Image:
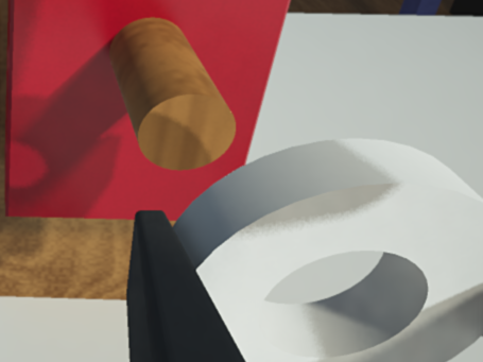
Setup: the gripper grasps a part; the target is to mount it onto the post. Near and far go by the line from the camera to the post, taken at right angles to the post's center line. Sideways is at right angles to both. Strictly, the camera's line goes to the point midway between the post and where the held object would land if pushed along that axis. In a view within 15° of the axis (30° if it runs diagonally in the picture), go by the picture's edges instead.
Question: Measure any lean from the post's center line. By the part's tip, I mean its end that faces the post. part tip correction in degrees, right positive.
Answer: 2
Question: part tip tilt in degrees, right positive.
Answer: -2
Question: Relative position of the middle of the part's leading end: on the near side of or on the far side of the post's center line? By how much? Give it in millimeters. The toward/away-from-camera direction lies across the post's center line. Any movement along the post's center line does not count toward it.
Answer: Near side, 4.2 mm
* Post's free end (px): (186, 133)
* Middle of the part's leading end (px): (308, 255)
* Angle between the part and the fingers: 8°
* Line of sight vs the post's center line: 42°
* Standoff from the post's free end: 33.8 mm
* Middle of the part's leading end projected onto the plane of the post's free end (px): (217, 102)
